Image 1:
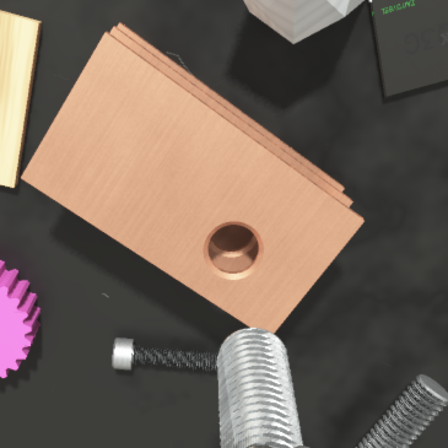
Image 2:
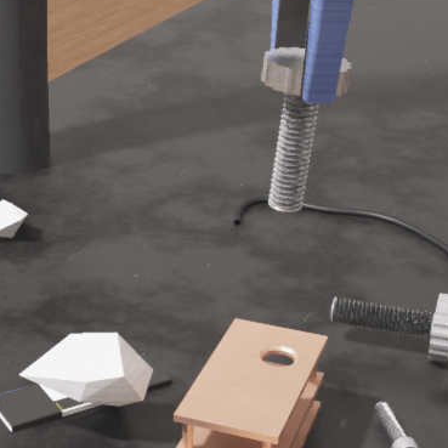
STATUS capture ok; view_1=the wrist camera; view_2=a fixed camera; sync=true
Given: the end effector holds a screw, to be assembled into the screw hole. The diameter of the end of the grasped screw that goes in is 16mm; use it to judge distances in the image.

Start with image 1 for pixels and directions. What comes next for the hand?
Tilt the screw's tail end 5° to the near side, pivoting on its leading end. Shift the screw 2 mm left and 2 mm to the far side. Then guide it straight in.
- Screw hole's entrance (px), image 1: (233, 251)
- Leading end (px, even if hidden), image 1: (251, 356)
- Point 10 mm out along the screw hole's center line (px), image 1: (234, 261)
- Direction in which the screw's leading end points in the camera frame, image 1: [0.00, -0.54, 0.84]
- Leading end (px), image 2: (284, 206)
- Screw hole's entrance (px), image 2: (278, 356)
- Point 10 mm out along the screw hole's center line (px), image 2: (280, 339)
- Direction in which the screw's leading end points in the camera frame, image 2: [-0.10, 0.87, 0.49]
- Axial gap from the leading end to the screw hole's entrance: 81 mm
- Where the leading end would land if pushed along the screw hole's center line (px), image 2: (273, 355)
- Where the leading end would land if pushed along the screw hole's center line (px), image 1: (238, 244)
